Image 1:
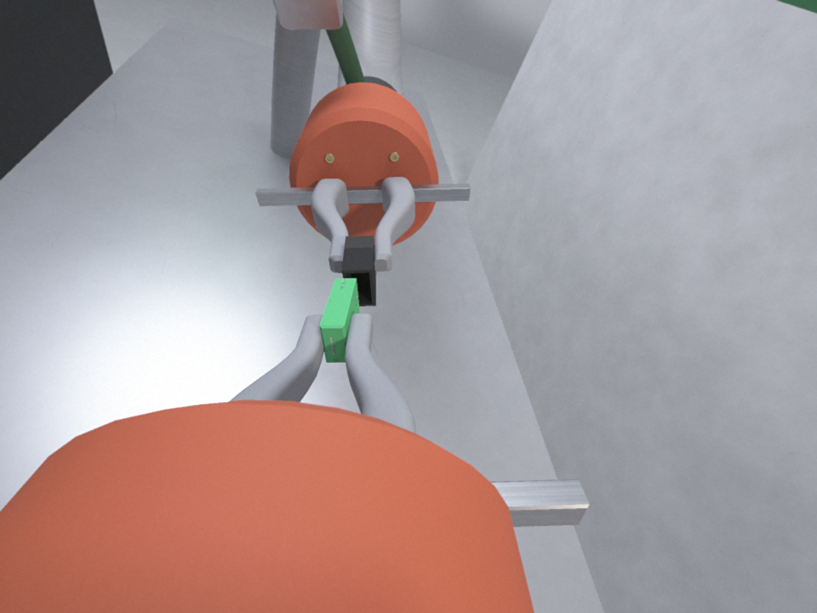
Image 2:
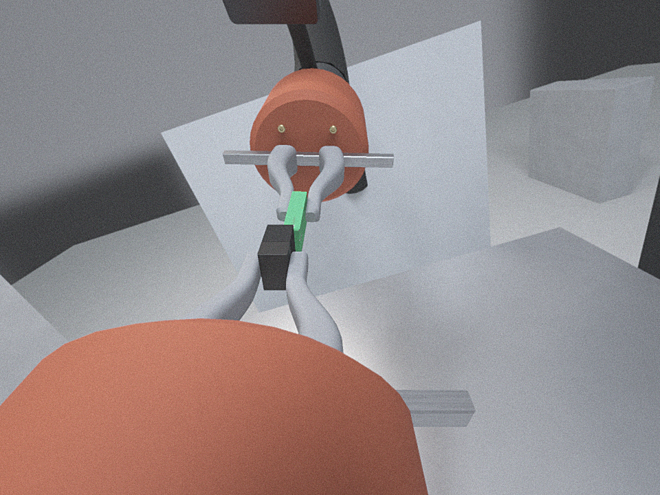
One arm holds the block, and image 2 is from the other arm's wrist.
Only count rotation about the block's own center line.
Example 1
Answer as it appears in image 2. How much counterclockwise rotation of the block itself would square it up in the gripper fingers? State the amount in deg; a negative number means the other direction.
0
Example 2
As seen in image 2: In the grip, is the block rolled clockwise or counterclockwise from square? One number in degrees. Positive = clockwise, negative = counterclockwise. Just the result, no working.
0
